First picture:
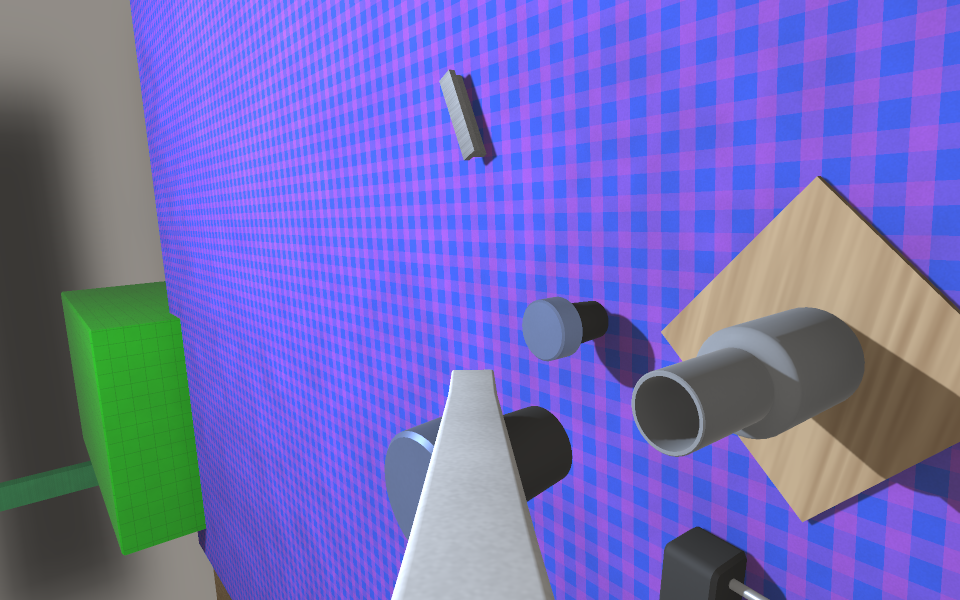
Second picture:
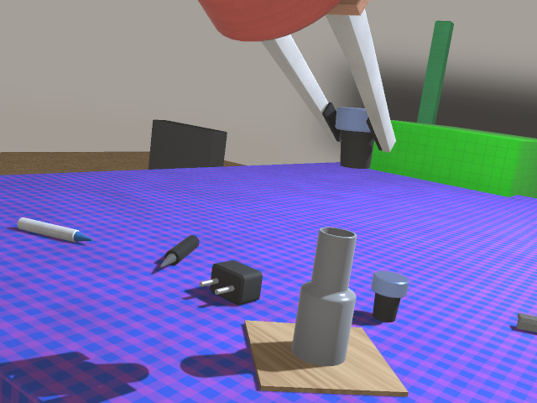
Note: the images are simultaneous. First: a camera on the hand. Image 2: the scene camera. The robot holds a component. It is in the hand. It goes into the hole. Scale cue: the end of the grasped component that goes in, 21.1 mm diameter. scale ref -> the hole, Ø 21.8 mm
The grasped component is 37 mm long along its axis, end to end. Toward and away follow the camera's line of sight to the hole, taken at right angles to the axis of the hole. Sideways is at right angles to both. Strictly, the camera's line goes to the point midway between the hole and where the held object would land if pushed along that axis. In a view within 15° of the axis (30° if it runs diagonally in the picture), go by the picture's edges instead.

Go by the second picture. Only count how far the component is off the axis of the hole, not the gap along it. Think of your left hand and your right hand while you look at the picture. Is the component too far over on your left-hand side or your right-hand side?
It's too far over on the right-hand side.
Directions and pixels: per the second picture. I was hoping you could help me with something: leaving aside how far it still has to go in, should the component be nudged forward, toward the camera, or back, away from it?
forward
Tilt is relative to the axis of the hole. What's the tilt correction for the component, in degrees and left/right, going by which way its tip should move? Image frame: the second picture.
4° left
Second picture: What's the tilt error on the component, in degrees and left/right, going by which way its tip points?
4° right
